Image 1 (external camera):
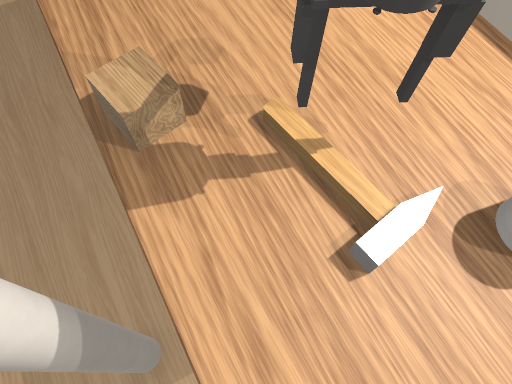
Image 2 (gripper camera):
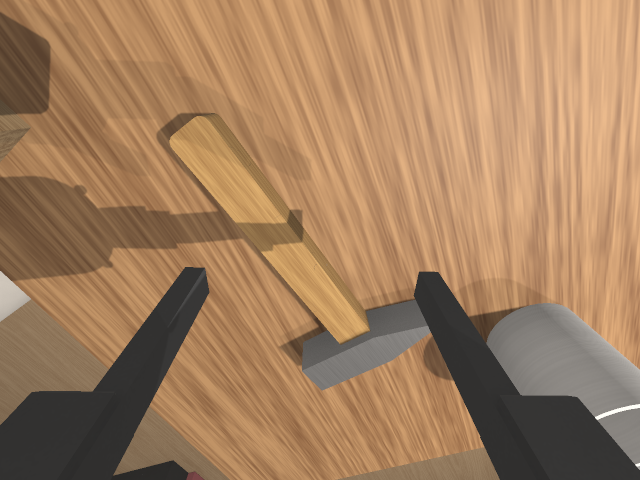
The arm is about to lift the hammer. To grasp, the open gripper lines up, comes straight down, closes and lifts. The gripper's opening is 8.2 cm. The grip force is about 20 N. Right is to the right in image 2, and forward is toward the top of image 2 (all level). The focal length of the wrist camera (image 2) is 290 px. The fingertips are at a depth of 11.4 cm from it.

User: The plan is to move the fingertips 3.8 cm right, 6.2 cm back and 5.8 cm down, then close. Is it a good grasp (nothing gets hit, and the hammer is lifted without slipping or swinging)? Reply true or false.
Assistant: false

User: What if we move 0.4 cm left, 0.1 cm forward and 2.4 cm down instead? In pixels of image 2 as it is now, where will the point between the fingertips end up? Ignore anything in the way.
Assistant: [303, 248]

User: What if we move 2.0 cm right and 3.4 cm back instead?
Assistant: [358, 343]
